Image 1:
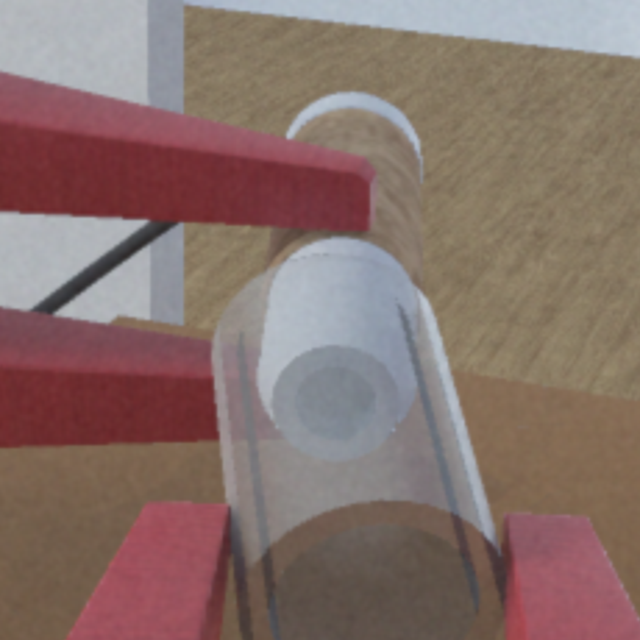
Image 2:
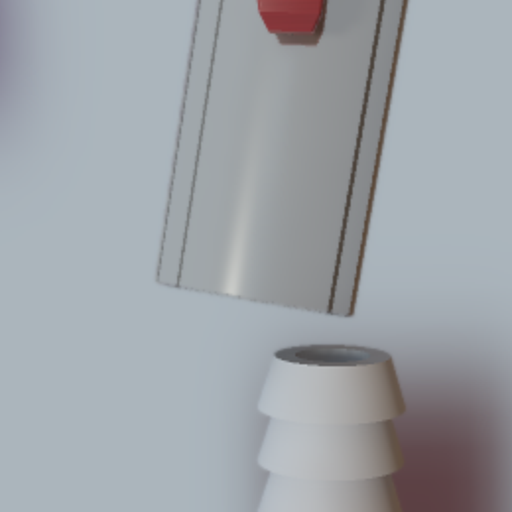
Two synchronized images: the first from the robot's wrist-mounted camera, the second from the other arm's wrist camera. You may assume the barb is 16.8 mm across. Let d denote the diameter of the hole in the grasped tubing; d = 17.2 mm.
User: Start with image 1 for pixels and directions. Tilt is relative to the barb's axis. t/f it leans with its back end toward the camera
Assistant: false
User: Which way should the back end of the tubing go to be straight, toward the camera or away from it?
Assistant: Toward the camera, by 8.6°.
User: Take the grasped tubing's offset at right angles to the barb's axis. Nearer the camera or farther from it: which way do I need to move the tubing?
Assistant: Farther from it.
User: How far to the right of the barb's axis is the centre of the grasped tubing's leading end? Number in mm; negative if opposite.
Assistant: -1.4
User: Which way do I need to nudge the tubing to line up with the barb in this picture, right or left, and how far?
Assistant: Right, 1.4 mm
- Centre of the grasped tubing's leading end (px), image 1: (325,350)
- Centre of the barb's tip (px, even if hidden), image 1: (335,403)
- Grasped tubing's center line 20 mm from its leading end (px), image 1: (349,475)
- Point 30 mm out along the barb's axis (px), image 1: (325,554)
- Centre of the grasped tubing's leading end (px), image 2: (254,300)
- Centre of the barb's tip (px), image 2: (332,355)
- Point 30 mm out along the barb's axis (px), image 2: (337,72)
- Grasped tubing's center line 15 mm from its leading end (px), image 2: (276,161)
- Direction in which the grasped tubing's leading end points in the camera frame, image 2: [-0.17, 0.97, 0.14]
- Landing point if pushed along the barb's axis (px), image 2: (254,355)
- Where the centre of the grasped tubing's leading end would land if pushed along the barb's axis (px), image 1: (327,325)
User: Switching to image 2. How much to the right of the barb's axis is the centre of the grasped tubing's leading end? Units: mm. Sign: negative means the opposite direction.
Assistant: -8.7
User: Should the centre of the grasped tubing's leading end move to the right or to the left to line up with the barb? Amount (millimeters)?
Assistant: 8.7 mm right
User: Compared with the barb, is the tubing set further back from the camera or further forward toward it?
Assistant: Further forward
